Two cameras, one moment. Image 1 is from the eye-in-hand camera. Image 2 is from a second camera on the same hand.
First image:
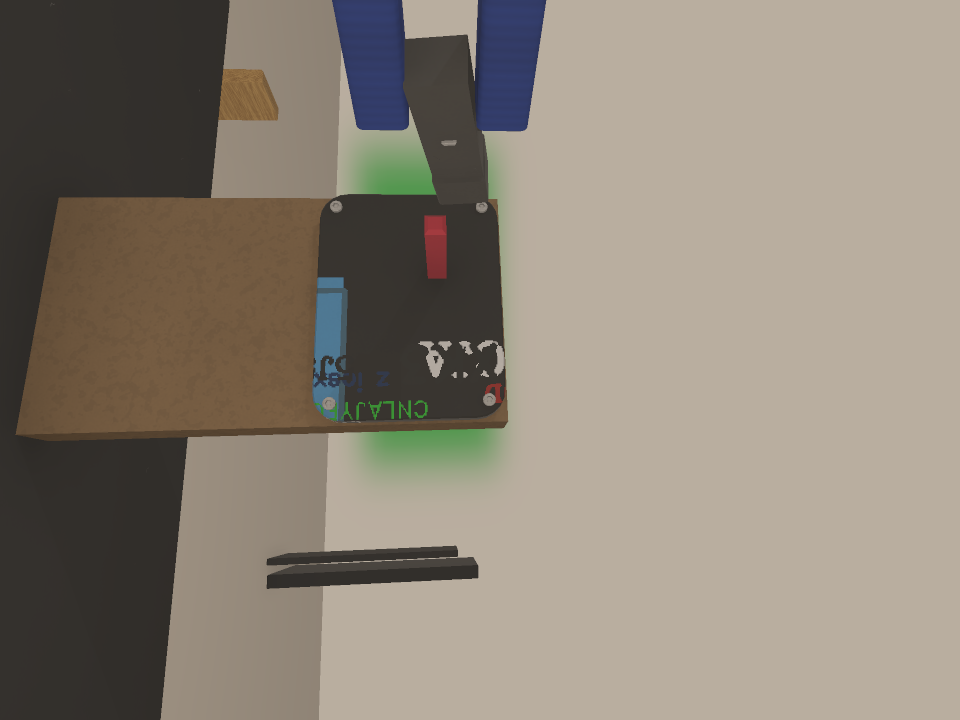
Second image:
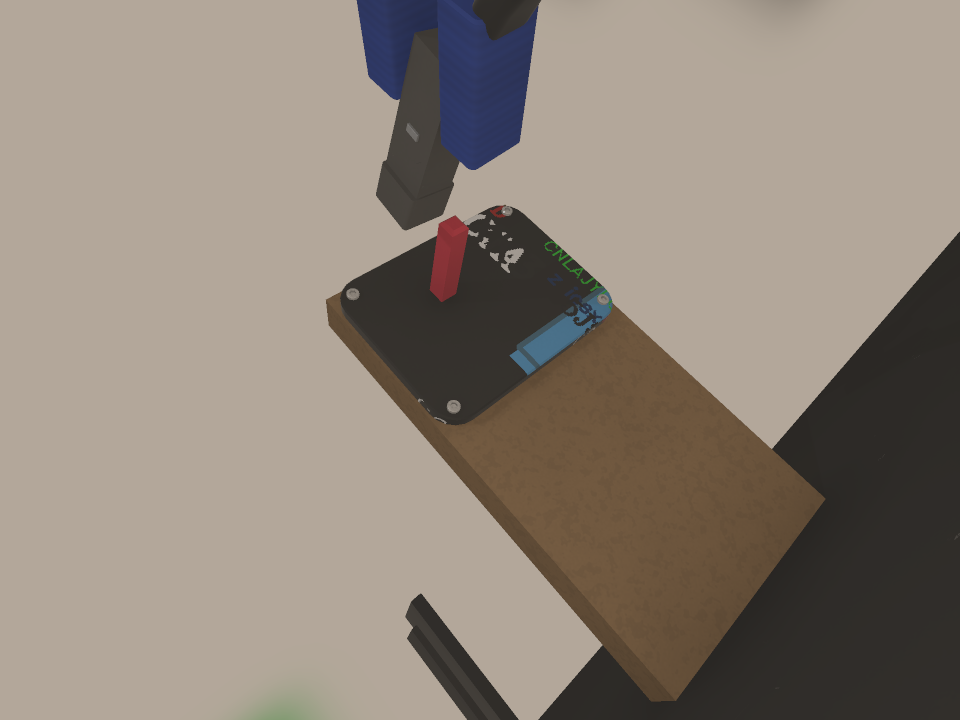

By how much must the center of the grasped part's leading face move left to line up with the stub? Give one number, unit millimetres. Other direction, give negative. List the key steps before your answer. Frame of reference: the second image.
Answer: Leading end at (409, 204), stub at (454, 223)
Gap along the axis ≈ 5.4 mm
Pushed straight on, it lands at (408, 219)
Its miss has a component of 45.9 px left
Scale that way ≈ 3.61 px/mm
Offset = 45.9 / 3.61 = 12.7 mm
Final answer: -12.7

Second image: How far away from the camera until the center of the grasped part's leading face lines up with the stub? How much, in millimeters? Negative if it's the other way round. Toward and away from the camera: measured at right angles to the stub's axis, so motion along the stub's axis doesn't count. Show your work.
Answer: The second image: leading end at (409, 204), stub at (454, 223)
The first image: leading end at (463, 181), stub at (435, 223)
Let g be the gap along the axis, d the offset away from the second image's camera, and s the offset to the right in the second image
s ≈ -12.7 mm
In the second image it looks 2.6 mm out along the axis: 0.71 g + 0.71 d + 0.04 s = 2.6
In the first image it looks 11.1 mm out along the axis: 0.48 g - 0.62 d - 0.62 s = 11.1
Solving: g = 5.4 mm, d = -1.0 mm
Final answer: +1.0

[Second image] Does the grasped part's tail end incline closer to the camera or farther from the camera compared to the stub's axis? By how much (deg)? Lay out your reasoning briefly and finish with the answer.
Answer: If it were straight, the grasped part would be seen about 46° from end-on
It's seen about 43° from end-on
Its tail end leans 46 - 43 = 3° closer to the camera, so its leading end points farther from the camera
Final answer: 3 degrees closer

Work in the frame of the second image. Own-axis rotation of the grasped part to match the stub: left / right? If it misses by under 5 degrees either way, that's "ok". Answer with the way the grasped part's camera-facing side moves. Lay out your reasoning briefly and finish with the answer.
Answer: Across its leading end, its midline runs from (395, 186) to (424, 223)
Matched to the stub, that would run from (394, 186) to (425, 223)
So it's rolled about 1° left
Final answer: ok
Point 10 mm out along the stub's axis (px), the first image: (434, 204)
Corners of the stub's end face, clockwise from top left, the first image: (428, 216), (442, 216), (442, 229), (428, 229)
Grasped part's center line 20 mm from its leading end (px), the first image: (453, 139)
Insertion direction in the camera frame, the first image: [-0.07, 0.27, 0.96]
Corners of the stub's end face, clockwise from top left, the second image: (444, 221), (455, 216), (464, 224), (453, 230)
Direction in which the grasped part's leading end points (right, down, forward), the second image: [-0.31, 0.43, 0.84]
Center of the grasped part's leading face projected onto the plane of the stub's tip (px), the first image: (463, 192)
